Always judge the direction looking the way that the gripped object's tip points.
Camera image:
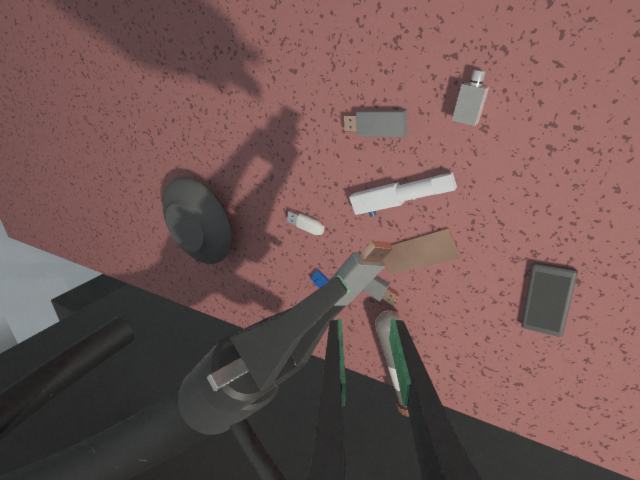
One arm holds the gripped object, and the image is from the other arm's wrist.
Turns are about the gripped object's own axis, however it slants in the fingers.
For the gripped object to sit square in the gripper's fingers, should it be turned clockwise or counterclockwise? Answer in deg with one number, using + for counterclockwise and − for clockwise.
-23
